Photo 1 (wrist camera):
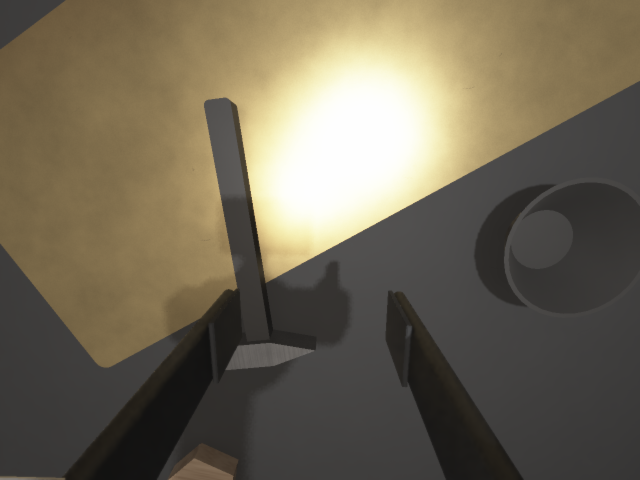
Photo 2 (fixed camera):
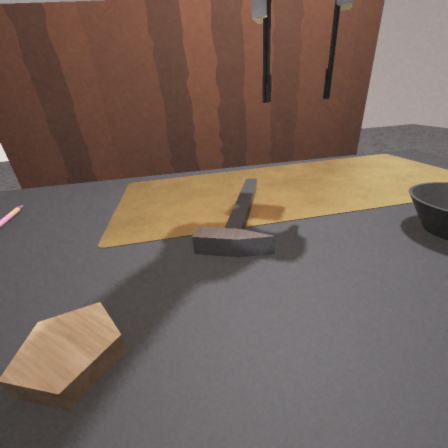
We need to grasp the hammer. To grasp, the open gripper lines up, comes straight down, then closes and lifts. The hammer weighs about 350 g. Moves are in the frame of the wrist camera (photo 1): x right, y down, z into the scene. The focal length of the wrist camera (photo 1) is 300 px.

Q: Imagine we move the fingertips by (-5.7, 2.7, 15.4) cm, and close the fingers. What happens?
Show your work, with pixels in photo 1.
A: Open fingertips: (222, 302) and (287, 303)
Their height above the table: 0.7 cm
Way in: clear.
The fingers overlap it by 1.0 cm from their tips.
Width at the pads: 2.3 cm
Once gripped, the pads press on it head-on.
Weight: about 350 g
Center of mass: (256, 334), 2.9 cm horizontally from the middle of where it's gripped
The pads can hold that.
Answer: It's held firmly, and lifts cleanly.

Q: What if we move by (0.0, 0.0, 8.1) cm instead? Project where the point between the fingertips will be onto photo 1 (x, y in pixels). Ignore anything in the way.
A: (316, 284)

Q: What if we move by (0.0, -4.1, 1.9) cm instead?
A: (314, 218)

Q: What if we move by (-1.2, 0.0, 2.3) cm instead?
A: (289, 302)

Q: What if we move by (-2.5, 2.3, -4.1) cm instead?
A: (219, 433)

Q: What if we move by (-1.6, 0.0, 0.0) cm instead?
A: (275, 314)

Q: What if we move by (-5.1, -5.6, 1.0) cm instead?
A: (200, 183)

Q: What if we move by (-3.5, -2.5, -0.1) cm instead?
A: (228, 253)

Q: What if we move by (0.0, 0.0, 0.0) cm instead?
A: (314, 314)
